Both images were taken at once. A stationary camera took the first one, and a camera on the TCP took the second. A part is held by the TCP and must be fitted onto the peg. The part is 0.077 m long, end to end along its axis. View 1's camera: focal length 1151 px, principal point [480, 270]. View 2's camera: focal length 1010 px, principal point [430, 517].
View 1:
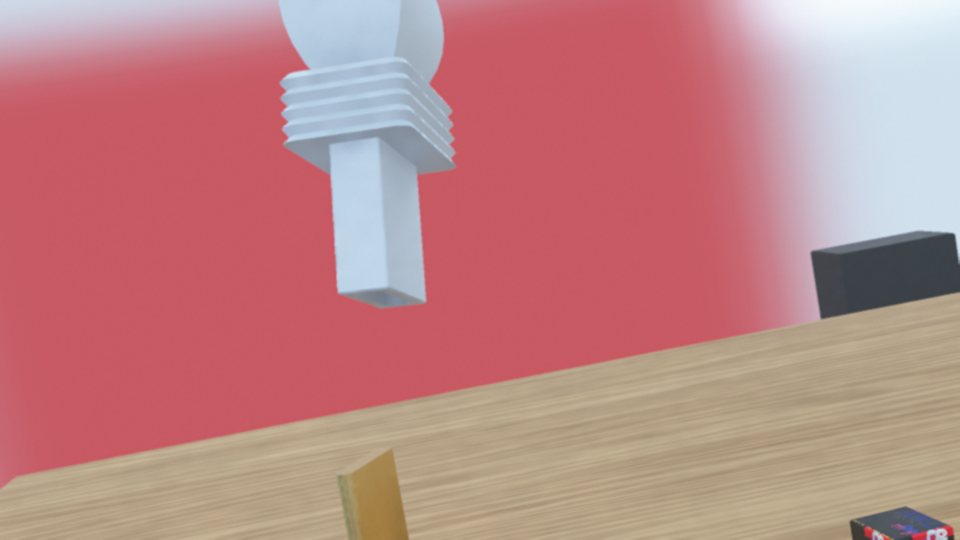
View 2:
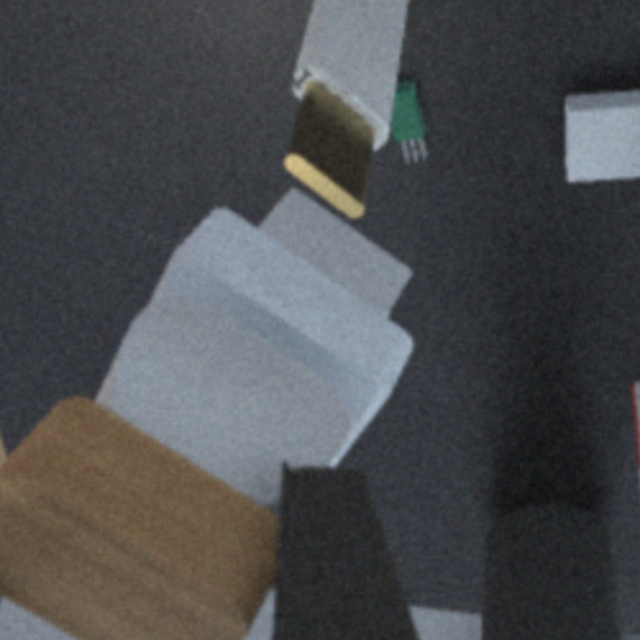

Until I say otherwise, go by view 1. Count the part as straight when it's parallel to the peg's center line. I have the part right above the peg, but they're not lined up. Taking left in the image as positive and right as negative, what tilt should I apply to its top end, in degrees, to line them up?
7°
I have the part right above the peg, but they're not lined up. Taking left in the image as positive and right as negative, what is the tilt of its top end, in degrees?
-7°
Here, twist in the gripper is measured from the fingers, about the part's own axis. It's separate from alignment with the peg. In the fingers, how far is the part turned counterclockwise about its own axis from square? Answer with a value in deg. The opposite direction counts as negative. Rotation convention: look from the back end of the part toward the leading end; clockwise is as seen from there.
-31
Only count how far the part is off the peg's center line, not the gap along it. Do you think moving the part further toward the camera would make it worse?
Yes
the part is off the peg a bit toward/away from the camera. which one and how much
toward, 4.8 mm
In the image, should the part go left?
Yes
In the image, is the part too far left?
No
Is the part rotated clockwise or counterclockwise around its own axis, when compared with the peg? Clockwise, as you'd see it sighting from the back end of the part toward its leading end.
counterclockwise
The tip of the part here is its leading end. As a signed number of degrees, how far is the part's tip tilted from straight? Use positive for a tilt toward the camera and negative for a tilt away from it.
+13°
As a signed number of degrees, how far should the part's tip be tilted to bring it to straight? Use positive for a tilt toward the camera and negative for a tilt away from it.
-13°
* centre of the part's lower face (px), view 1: [384, 299]
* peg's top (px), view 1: [364, 460]
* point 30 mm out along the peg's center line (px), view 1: [332, 290]
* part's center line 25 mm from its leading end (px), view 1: [374, 155]
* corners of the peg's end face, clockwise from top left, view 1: [332, 475], [378, 447], [395, 446], [350, 474]
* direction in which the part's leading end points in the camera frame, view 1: [0.08, 0.98, -0.16]
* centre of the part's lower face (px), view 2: [341, 248]
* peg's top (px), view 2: [325, 187]
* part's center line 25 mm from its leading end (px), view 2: [284, 329]
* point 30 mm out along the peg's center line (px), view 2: [302, 294]
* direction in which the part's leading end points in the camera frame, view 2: [0.25, -0.64, 0.73]
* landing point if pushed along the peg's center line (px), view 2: [358, 152]
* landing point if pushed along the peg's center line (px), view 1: [413, 456]
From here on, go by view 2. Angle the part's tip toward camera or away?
toward
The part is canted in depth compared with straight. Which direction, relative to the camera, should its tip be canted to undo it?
Toward the camera
